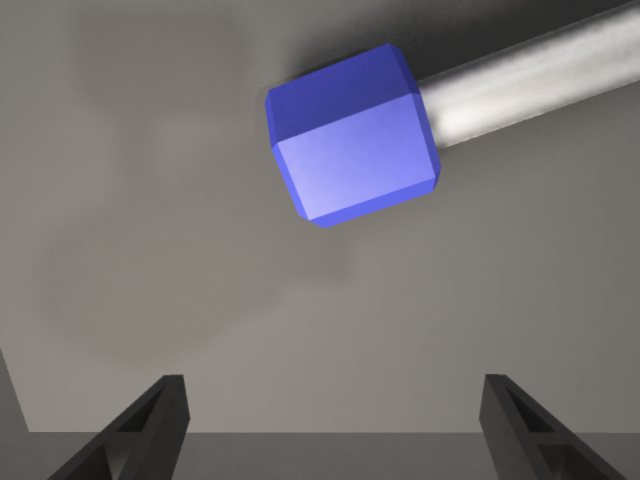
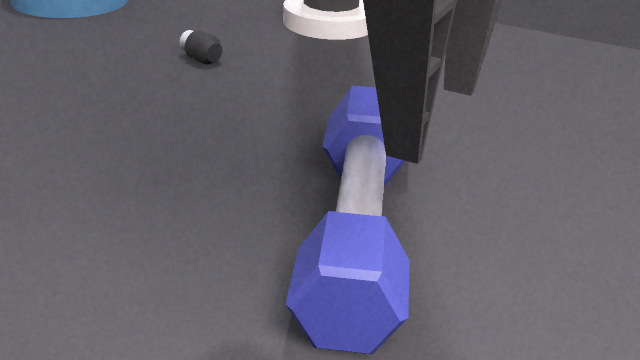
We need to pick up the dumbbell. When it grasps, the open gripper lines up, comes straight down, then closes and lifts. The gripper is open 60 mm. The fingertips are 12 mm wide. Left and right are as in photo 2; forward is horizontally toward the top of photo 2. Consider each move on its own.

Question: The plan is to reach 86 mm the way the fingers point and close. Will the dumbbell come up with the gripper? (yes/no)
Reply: no

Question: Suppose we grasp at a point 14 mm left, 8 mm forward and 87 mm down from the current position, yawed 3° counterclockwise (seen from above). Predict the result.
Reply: A finger hits the dumbbell on the way in.
